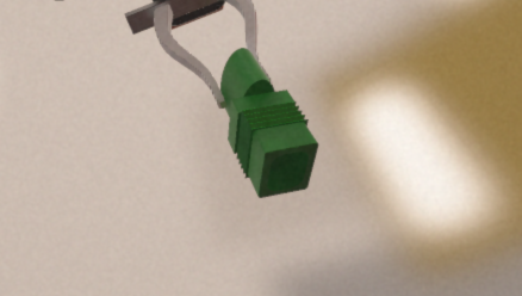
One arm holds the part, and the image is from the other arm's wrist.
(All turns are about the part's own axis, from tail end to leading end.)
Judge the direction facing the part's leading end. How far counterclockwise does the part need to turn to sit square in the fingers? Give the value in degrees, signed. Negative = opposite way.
16
